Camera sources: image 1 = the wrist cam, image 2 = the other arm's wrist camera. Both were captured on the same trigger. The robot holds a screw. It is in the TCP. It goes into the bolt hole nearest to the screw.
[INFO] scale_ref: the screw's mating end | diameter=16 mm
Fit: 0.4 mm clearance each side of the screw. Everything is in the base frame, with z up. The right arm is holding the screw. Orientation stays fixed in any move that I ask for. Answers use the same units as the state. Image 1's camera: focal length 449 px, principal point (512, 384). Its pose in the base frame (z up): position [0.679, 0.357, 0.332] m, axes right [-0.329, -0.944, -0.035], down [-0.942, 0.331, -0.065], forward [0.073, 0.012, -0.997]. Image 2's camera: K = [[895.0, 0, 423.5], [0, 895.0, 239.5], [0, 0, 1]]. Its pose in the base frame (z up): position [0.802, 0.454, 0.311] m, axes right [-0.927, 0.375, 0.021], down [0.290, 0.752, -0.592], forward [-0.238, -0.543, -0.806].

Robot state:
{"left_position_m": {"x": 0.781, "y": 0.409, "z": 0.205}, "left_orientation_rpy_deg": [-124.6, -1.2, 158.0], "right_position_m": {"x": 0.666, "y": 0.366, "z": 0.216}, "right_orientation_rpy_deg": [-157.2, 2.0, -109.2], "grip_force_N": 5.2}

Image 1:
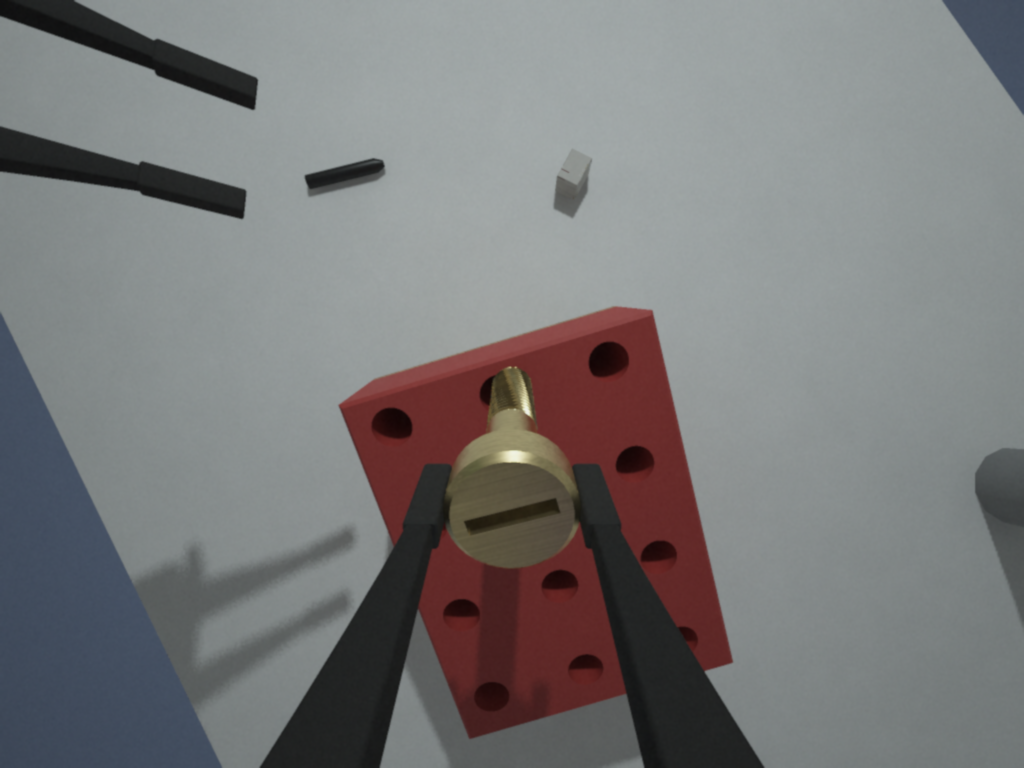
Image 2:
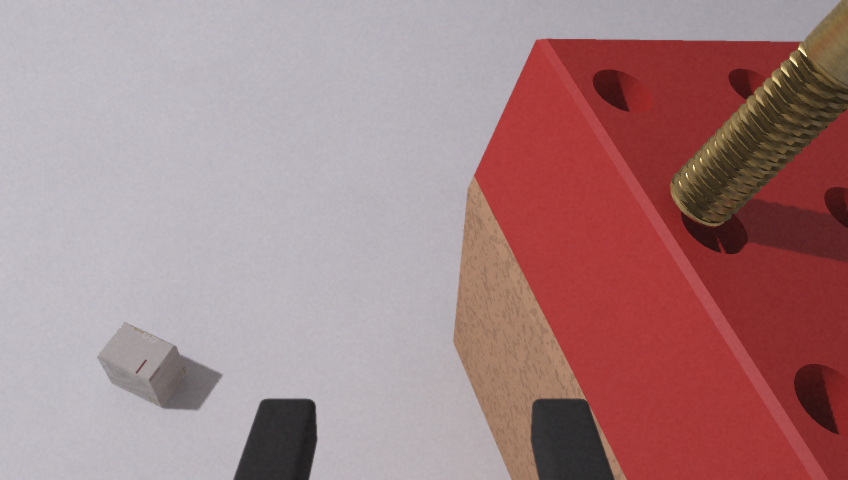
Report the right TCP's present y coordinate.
0.366 m
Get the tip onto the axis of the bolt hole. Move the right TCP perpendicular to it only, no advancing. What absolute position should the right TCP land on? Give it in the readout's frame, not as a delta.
{"x": 0.663, "y": 0.372, "z": 0.215}
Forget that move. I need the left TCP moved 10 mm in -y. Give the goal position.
{"x": 0.781, "y": 0.399, "z": 0.205}
